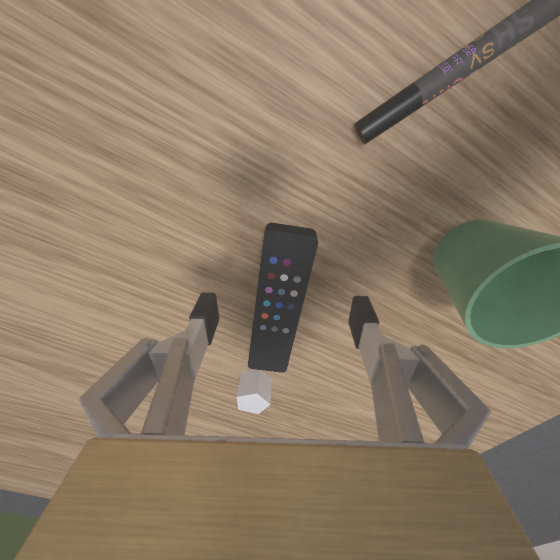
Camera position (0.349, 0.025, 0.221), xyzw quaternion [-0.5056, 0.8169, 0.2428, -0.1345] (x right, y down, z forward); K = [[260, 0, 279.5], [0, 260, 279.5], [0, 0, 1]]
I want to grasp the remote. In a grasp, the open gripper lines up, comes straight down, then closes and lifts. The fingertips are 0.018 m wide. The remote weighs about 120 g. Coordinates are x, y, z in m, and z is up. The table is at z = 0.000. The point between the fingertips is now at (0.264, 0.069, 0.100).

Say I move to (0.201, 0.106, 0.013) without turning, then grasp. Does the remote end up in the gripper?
Yes.

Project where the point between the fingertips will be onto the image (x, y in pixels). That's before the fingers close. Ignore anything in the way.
(279, 311)

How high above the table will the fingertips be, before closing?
0.013 m
